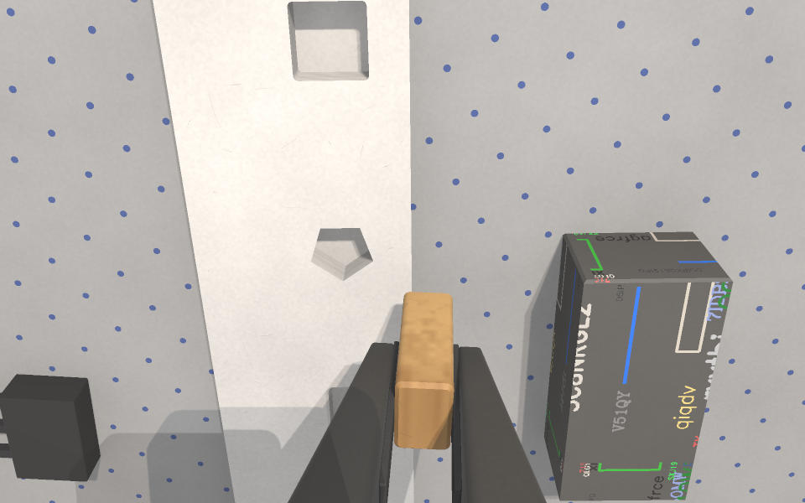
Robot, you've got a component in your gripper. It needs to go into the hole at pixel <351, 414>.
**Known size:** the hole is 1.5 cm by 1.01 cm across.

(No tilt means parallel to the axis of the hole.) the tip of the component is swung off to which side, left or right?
right
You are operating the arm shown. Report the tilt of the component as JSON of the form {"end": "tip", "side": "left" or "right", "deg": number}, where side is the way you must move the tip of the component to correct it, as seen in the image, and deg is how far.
{"end": "tip", "side": "left", "deg": 3}
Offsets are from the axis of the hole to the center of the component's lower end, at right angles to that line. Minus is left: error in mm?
16 mm
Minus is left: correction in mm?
-16 mm
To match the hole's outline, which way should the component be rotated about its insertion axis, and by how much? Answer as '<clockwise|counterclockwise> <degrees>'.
counterclockwise 2
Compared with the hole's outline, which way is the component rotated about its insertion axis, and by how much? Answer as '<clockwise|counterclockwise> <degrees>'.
clockwise 2
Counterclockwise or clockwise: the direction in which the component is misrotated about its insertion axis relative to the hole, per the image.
clockwise
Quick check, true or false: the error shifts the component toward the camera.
True
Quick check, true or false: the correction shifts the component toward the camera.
False
